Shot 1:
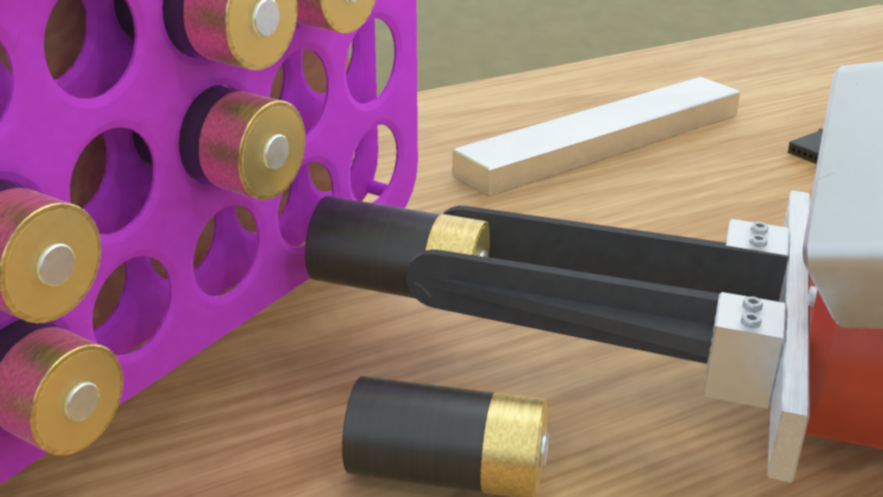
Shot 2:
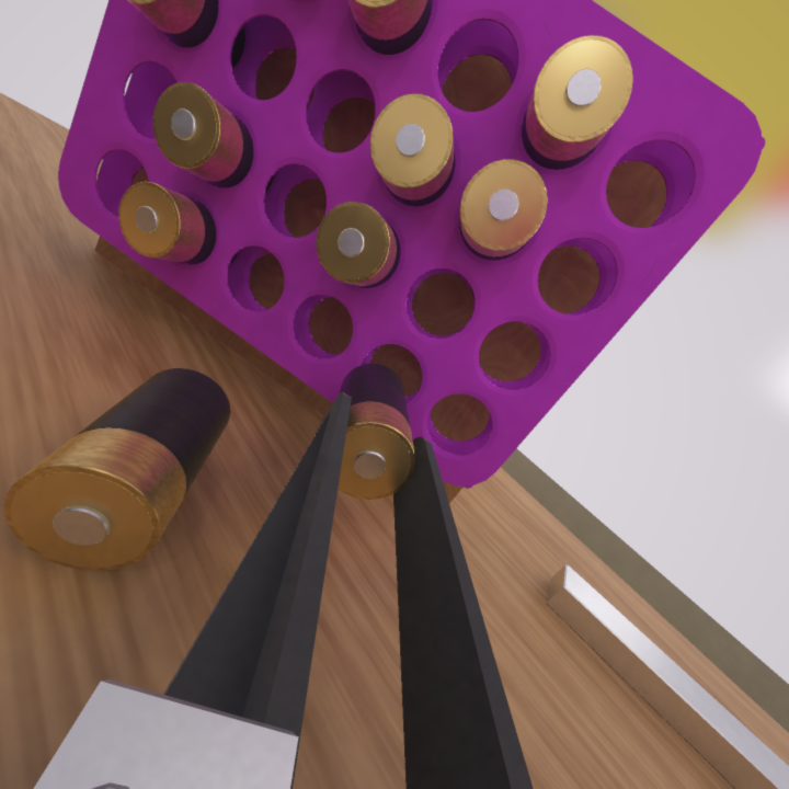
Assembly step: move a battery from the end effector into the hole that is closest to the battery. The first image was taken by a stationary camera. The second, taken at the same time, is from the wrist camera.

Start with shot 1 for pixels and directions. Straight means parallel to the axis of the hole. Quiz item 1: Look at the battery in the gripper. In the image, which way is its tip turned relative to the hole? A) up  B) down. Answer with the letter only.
B
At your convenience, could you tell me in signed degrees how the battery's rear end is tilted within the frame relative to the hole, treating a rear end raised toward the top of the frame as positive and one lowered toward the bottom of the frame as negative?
+7°
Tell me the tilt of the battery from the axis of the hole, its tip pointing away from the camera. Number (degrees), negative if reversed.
-15
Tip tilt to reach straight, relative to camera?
15° away from the camera.
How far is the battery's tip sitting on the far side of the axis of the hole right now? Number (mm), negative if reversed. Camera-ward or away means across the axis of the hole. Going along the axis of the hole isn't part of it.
3.4
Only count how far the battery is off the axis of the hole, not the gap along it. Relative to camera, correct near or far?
Near
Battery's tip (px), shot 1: (320, 237)
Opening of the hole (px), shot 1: (309, 205)
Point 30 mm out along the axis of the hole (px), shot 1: (390, 230)
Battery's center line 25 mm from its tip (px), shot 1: (398, 251)
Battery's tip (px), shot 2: (372, 393)
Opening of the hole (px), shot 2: (390, 376)
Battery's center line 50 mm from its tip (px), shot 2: (369, 463)
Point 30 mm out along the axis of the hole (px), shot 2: (373, 391)
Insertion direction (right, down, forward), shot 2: [0.18, -0.22, 0.96]
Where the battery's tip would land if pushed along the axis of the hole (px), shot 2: (375, 390)
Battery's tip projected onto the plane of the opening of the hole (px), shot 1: (307, 233)
